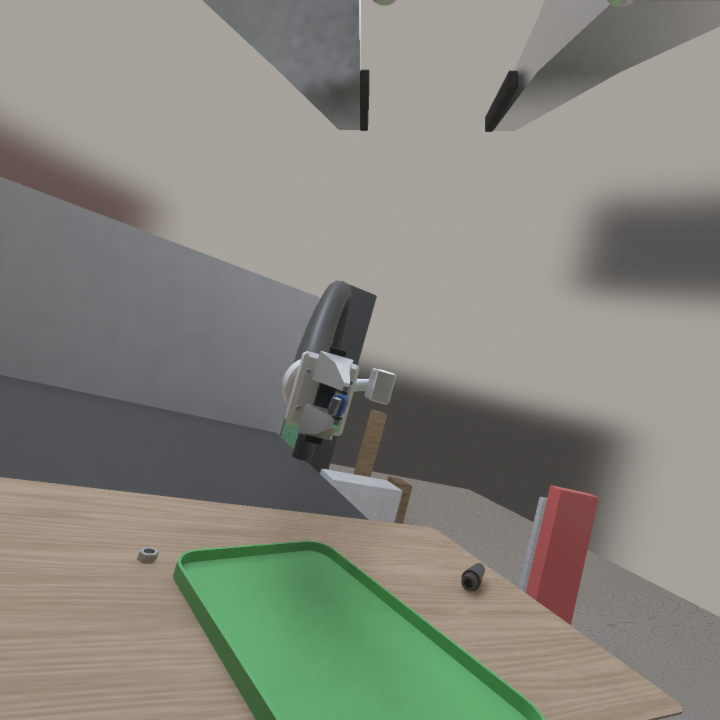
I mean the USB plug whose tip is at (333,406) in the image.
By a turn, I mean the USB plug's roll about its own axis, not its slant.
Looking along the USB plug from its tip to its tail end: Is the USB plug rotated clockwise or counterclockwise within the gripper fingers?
Clockwise
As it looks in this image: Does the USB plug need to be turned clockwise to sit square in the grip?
No
